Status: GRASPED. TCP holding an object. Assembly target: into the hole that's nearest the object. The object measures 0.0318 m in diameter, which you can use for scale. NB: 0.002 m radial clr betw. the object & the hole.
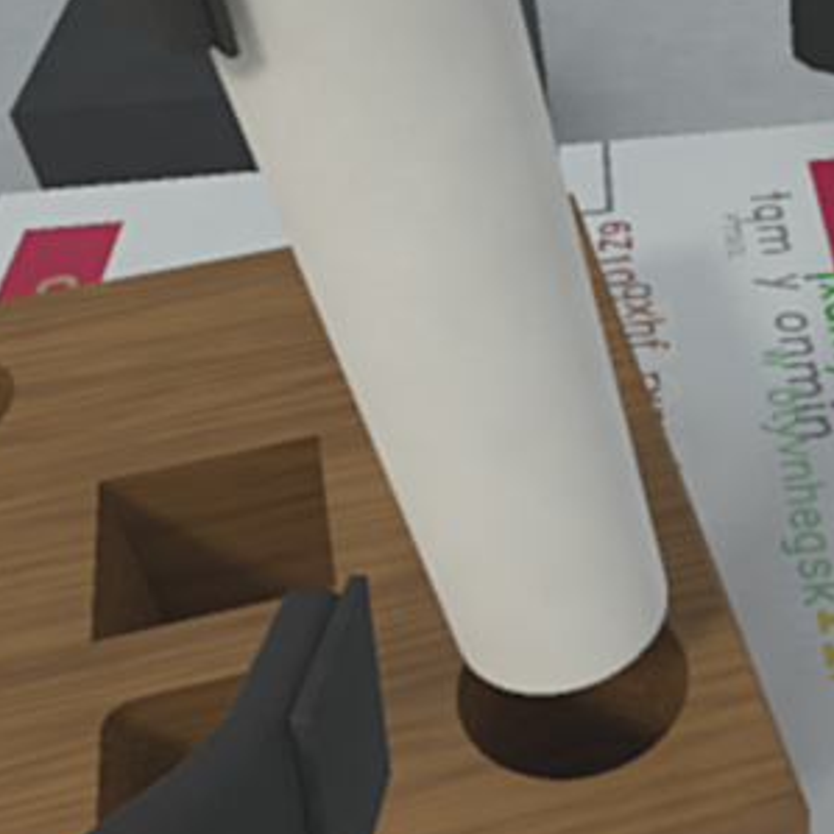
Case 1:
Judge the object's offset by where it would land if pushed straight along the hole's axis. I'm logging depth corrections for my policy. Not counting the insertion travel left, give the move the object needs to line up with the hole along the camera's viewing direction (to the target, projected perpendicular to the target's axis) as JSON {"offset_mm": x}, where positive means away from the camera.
{"offset_mm": -3.3}
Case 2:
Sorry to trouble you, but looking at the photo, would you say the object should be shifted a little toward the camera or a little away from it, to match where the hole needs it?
toward
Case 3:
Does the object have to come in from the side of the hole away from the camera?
Yes
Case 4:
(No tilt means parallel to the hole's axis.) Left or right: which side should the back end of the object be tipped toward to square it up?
Right
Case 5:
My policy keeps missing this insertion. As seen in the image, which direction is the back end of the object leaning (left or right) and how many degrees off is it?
Left, 5 degrees
